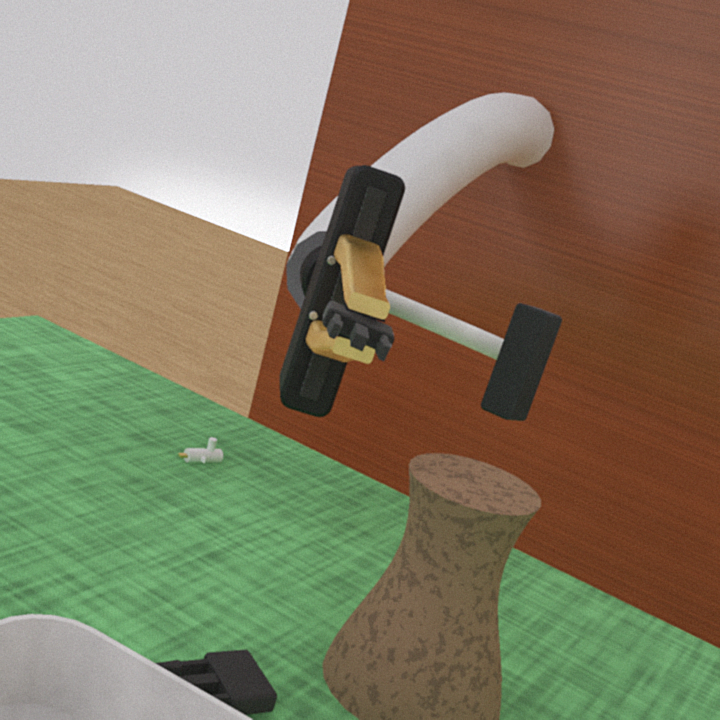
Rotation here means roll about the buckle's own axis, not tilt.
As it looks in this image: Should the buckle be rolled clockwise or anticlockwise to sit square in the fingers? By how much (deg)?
6 deg anticlockwise
